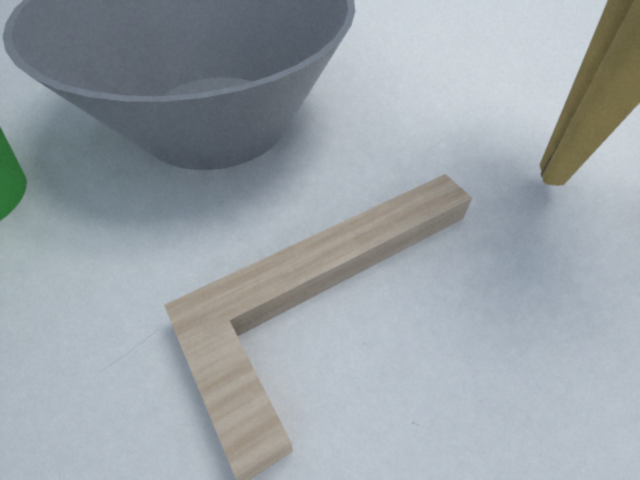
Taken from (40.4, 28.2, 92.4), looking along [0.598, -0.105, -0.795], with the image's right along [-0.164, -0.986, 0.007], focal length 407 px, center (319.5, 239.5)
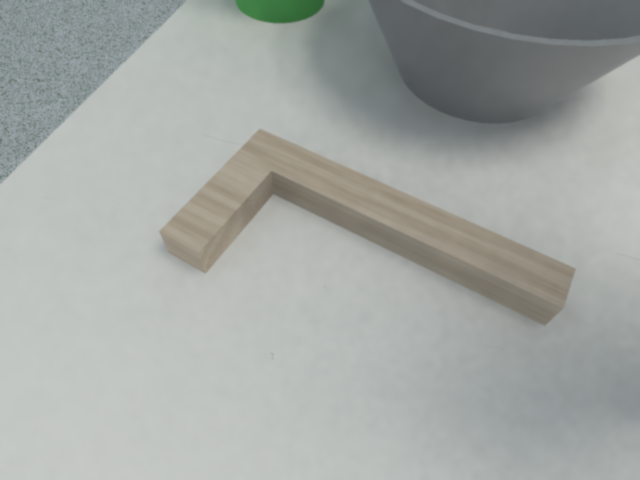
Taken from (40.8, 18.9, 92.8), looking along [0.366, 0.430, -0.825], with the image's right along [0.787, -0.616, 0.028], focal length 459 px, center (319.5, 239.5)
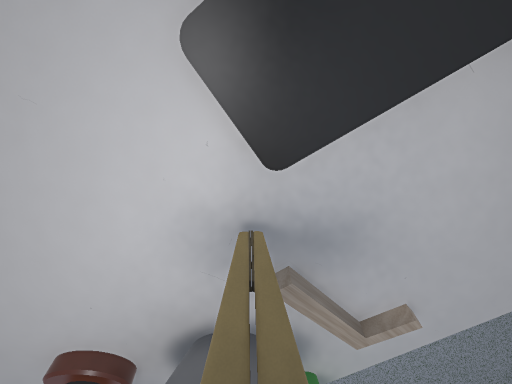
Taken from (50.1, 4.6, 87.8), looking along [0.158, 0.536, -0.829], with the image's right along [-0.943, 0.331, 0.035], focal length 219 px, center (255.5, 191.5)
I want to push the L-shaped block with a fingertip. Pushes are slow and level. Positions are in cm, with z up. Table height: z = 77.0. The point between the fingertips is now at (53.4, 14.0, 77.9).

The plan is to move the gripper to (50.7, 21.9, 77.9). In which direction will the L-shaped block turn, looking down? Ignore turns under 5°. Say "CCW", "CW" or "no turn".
no turn
